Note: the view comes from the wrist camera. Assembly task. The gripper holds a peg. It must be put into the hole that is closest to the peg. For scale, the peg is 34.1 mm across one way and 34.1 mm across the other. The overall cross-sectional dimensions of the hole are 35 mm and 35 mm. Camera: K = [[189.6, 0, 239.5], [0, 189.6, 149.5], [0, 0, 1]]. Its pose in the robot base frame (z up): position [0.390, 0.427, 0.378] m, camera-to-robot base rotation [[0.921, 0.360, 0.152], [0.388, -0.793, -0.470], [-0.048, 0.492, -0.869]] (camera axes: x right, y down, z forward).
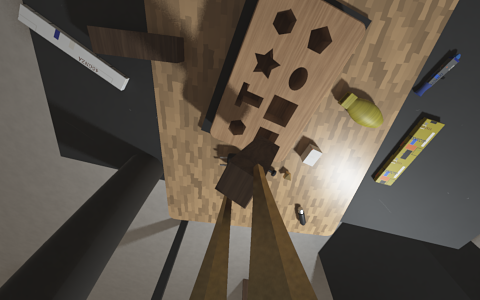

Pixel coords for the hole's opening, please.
(265, 139)
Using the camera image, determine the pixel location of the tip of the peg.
(264, 150)
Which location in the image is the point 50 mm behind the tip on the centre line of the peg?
(256, 160)
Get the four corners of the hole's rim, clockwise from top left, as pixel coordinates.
(260, 126), (279, 134), (269, 151), (251, 144)
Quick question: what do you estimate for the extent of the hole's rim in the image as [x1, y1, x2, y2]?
[251, 126, 279, 151]
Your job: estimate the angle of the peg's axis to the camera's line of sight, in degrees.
18°
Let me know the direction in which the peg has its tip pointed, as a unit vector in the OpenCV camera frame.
[0.31, -0.25, 0.92]
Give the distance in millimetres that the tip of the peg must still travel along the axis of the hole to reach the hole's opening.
Can't tell exactly from this far: about 19 to 52 mm. A closer look would settle it.
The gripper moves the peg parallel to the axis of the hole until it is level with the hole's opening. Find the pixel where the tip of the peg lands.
(263, 139)
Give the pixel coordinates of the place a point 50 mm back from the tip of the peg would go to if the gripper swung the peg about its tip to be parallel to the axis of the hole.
(267, 169)
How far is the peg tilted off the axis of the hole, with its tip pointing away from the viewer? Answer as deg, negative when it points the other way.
17
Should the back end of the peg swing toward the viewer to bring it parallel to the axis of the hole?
no
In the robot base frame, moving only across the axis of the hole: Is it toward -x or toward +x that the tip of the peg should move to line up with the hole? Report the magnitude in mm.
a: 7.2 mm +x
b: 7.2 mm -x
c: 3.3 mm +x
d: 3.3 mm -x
c
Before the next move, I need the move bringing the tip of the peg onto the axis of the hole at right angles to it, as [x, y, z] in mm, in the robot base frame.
[3.3, 1.2, 0.0]
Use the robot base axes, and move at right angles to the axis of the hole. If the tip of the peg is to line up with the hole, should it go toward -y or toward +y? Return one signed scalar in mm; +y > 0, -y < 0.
1.2
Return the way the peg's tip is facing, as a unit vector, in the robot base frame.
[0.34, -0.11, -0.94]
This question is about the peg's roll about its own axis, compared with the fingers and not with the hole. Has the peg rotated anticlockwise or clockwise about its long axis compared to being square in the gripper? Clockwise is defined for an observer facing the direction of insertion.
anticlockwise
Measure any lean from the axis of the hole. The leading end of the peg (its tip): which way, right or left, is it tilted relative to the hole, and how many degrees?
Right, 13°
